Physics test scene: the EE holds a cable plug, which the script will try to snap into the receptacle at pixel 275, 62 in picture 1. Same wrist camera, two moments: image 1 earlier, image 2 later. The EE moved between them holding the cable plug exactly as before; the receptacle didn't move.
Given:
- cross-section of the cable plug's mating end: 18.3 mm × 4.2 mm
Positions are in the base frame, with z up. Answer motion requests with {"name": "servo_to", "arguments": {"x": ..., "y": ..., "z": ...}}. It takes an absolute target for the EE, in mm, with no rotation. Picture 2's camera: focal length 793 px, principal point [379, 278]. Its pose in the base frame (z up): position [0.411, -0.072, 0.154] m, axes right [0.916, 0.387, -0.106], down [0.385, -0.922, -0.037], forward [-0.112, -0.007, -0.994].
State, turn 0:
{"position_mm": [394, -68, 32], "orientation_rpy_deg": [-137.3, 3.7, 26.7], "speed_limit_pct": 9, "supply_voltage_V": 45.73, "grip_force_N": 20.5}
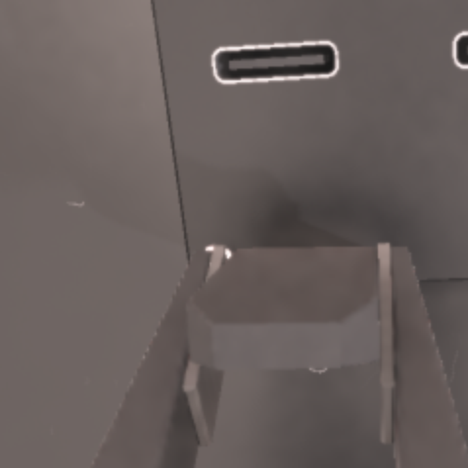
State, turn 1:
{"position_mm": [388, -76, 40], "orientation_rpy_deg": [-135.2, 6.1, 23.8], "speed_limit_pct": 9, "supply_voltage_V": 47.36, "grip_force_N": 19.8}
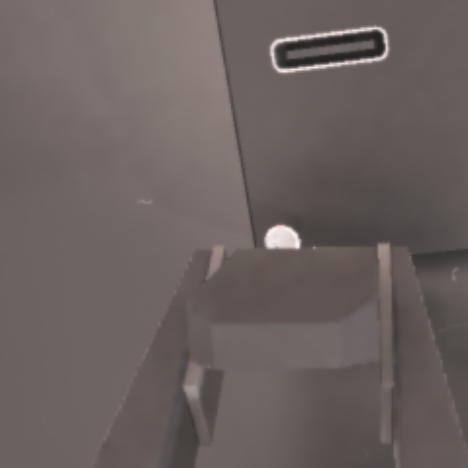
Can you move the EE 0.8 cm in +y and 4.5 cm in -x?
{"name": "servo_to", "arguments": {"x": 343, "y": -68, "z": 40}}
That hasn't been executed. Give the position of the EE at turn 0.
[394, -68, 32]
